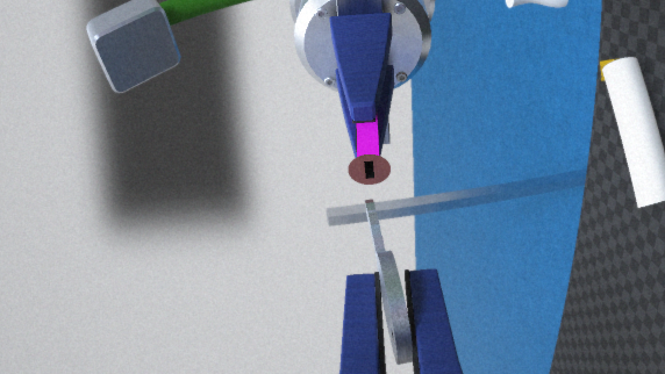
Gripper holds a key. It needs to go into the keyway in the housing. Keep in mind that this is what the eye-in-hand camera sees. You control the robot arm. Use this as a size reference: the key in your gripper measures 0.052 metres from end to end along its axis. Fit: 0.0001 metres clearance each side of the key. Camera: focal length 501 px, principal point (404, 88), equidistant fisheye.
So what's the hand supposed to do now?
Tilt the key's tail end 6.9 degrees to the left and 7.1 degrees away from the viewer, pivoting on its tip. Move the key 0.0015 m toward the viewer. Then slide it straight in.
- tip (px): (369, 202)
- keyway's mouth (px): (369, 169)
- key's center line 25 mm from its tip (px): (383, 265)
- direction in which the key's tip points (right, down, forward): [-0.20, -0.47, 0.86]
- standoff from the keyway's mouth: 0.0120 m
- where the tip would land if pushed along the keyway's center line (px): (367, 173)
